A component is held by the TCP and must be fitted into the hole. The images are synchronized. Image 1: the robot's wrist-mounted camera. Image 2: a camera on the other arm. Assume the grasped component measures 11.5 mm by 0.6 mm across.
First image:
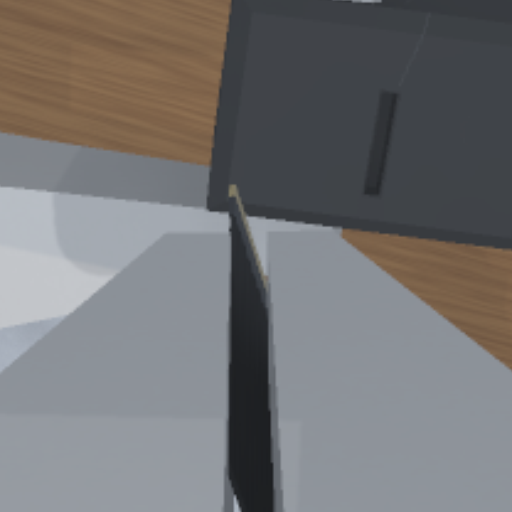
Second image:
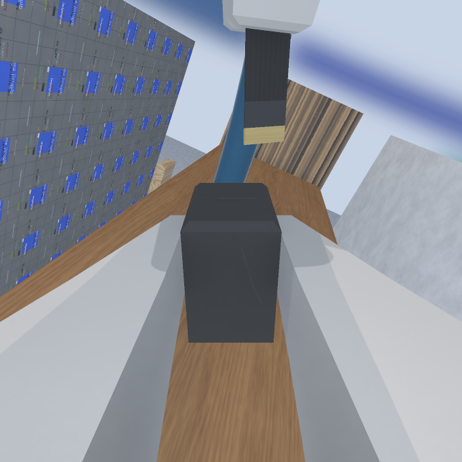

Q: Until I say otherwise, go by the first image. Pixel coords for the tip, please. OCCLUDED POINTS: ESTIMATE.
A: [248, 234]
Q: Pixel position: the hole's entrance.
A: [380, 145]
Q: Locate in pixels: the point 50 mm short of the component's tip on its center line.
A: [252, 471]
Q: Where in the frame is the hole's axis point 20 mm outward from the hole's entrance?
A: [400, 194]
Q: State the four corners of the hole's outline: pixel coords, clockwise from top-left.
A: [382, 92], [397, 94], [379, 197], [364, 195]
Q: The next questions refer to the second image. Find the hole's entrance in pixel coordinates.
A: [237, 199]
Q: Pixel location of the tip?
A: [264, 142]
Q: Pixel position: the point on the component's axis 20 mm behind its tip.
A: [267, 53]
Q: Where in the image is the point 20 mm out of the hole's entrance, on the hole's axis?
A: [238, 135]
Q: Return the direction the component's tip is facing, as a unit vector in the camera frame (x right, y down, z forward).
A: [0.00, 0.90, 0.43]
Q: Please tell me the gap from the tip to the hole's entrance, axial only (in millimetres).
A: 20.7 mm
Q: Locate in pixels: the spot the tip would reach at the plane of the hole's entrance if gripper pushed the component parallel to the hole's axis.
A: [260, 217]
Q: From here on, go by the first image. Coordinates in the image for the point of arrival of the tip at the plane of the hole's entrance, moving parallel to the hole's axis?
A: [248, 179]
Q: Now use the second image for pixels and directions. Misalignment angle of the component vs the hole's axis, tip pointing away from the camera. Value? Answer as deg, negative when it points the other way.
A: 0
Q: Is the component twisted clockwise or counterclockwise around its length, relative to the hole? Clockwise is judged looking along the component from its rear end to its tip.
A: counterclockwise
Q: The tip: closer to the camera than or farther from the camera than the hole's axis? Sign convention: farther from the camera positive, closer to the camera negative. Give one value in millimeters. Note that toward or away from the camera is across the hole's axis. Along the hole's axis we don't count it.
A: -14.7
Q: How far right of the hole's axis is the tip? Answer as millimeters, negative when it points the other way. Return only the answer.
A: 7.2
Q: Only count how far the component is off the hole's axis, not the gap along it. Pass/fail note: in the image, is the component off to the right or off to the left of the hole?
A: Off to the right
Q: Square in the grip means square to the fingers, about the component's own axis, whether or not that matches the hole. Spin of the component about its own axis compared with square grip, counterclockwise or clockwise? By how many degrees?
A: counterclockwise, 16°
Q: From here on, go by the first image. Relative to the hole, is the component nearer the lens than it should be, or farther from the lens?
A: Farther
